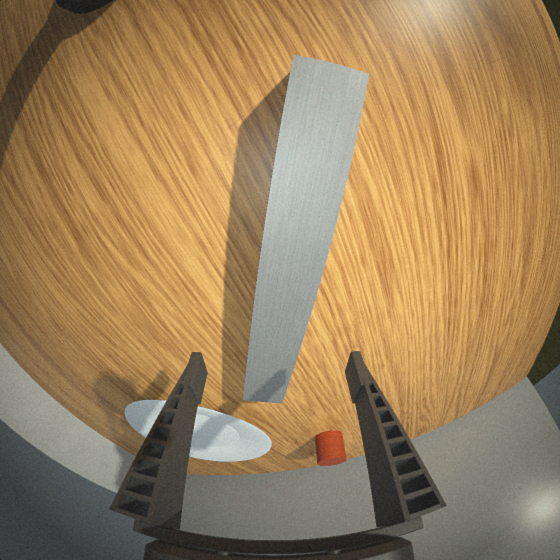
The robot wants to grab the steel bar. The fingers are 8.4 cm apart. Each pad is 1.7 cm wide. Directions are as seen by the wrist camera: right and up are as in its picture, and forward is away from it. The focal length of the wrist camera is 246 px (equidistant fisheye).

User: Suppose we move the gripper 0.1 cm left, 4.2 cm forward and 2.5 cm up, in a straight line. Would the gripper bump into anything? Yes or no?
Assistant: No
